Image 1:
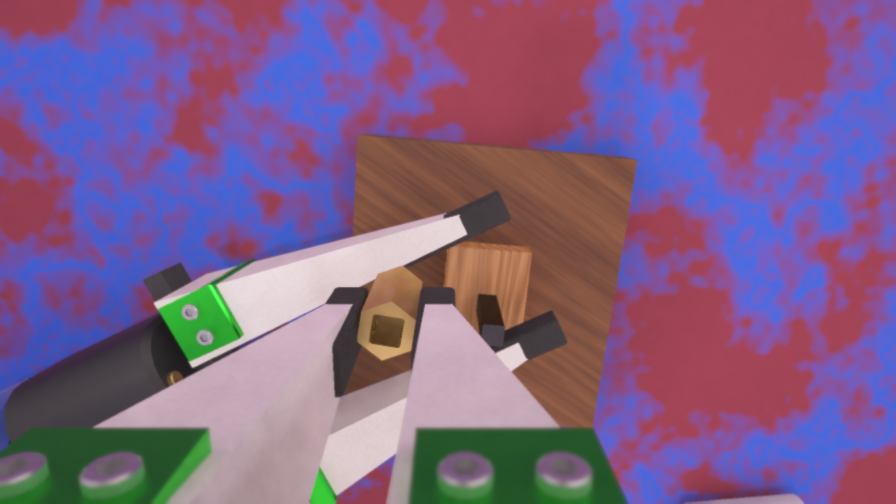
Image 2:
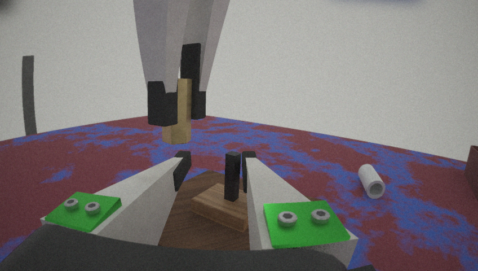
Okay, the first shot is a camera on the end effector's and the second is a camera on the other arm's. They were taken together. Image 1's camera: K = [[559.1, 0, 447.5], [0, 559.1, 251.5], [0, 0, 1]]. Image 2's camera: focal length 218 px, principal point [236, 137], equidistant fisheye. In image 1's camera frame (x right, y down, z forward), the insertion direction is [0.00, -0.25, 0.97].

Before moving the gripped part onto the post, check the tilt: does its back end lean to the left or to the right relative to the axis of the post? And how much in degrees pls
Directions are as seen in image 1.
0°

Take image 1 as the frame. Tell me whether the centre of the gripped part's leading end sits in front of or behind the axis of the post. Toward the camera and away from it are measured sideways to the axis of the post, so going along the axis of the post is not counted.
In front

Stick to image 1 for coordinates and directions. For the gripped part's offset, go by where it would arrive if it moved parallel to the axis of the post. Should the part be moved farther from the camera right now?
Yes

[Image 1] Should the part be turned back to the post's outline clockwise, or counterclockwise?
counterclockwise

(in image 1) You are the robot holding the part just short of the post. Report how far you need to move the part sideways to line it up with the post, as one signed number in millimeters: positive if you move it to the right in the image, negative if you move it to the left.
+25.7 mm
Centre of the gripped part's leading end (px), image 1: [398, 289]
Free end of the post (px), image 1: [492, 335]
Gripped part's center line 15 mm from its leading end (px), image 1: [392, 309]
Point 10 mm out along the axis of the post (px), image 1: [495, 350]
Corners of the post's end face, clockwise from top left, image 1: [482, 324], [505, 326], [502, 346], [480, 345]
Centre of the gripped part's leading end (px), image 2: [176, 140]
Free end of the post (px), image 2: [233, 153]
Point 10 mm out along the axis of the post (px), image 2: [234, 135]
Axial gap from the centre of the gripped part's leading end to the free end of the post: 9.7 mm
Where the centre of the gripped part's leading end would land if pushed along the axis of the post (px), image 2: [177, 160]
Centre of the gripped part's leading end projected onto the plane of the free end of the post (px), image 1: [401, 278]

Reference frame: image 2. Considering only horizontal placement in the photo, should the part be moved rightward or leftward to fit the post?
It should be moved rightward.

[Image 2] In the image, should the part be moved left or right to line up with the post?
Right

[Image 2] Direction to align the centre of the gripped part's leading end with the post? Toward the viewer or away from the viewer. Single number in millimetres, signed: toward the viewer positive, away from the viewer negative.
-12.5

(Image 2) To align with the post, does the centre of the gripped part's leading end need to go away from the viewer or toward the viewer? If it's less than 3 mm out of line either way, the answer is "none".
Away
